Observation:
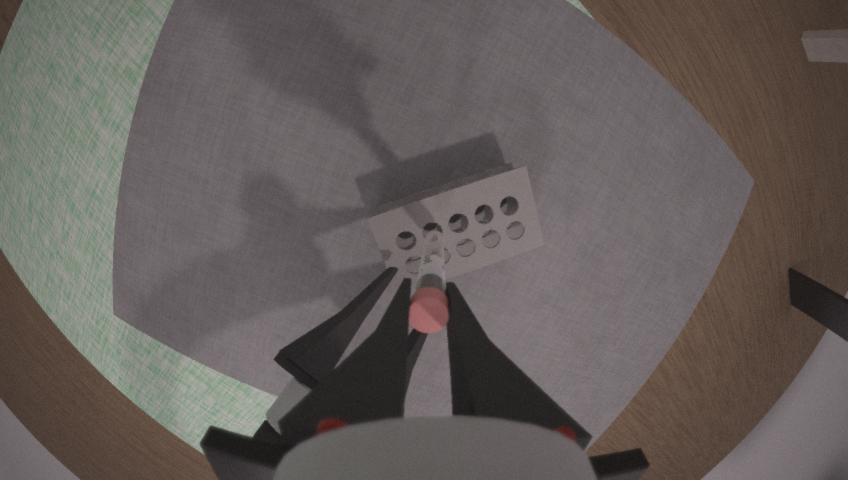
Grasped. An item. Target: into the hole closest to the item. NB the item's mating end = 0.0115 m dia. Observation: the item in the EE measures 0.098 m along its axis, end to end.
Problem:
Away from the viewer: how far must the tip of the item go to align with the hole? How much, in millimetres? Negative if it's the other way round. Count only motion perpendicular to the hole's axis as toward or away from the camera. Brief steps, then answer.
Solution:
Tip at (434, 239), hole at (432, 232)
Gap along the axis ≈ 14.6 mm
Pushed straight in, it lands at (432, 232)
Its miss has a component of 0.1 px away from the viewer
Scale that way ≈ 1.47 px/mm
Offset = 0.1 / 1.47 = 0.1 mm
Final answer: -0.1
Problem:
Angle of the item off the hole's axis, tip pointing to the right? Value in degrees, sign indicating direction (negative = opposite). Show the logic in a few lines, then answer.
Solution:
Tip at (434, 239)
50 mm back along its center line: (432, 267)
If it were straight, that would be at (446, 272)
The difference has a component of 11.8 px to the left
At about 2.13 px/mm, that's 11.8 / 2.13 = 5.5 mm
Its rear end leans asin(5.5 / 50) = 6° that way, so its tip points to the right
Final answer: 6
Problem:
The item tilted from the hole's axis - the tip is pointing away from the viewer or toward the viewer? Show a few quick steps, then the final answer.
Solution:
Tip at (434, 239)
50 mm back along its center line: (432, 267)
If it were straight, that would be at (446, 272)
The difference has a component of 8.8 px toward the viewer
At about 1.93 px/mm, that's 8.8 / 1.93 = 4.6 mm
Its rear end leans asin(4.6 / 50) = 5° that way, so its tip points away from the viewer
Final answer: away
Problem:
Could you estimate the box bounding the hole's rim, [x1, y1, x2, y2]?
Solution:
[422, 222, 442, 241]
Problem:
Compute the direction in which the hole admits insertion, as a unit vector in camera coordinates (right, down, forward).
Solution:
[-0.08, -0.31, 0.95]
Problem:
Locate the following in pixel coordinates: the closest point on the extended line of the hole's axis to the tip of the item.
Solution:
(434, 238)
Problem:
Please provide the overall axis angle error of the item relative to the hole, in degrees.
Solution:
8
